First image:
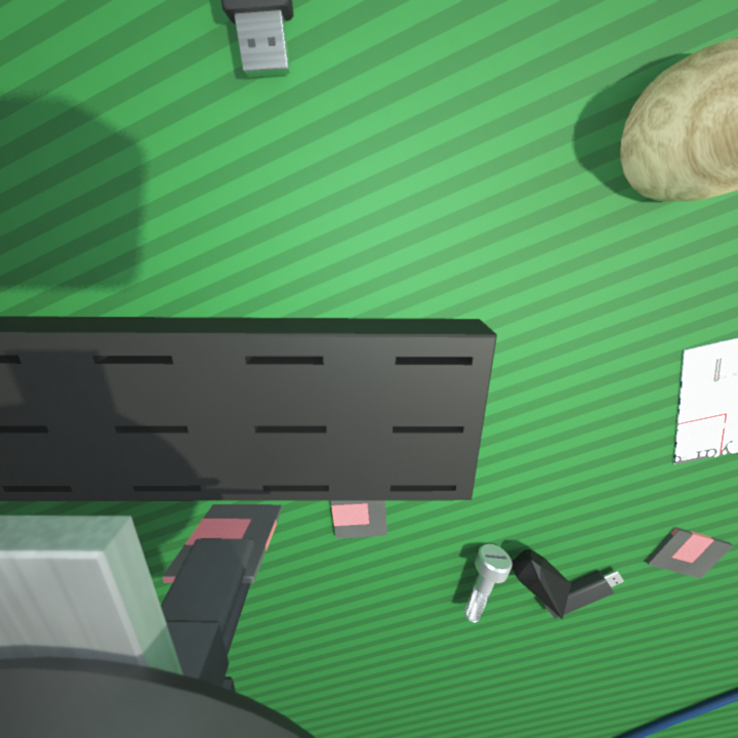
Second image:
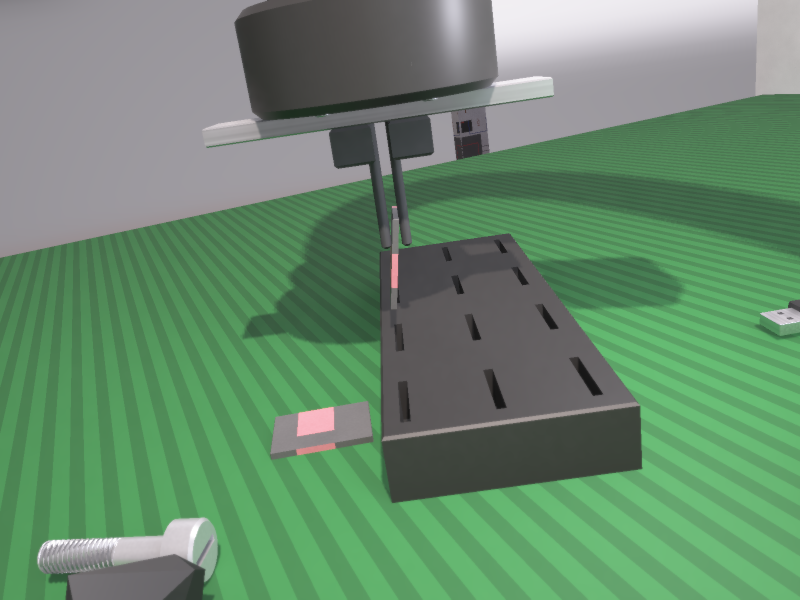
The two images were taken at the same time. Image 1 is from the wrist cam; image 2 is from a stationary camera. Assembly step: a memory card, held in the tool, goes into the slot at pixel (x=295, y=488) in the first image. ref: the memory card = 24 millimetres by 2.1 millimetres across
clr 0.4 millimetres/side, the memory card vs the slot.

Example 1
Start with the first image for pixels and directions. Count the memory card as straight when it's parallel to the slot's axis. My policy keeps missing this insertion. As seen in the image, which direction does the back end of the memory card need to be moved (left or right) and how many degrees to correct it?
Right, 3.8 degrees

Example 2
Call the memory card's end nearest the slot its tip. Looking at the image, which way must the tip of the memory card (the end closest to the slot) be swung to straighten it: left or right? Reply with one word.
left

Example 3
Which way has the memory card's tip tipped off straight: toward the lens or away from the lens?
Away from the lens, by 8.6°.

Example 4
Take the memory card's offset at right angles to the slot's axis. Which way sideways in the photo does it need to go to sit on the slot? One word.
right

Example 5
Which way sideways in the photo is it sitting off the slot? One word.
left

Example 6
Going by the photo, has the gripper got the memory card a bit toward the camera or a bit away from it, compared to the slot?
A bit away from the camera, 5.5 mm.

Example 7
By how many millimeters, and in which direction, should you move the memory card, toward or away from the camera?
5.5 mm toward the camera

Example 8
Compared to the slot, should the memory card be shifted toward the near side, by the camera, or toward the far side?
Toward the near side, 5.5 mm.
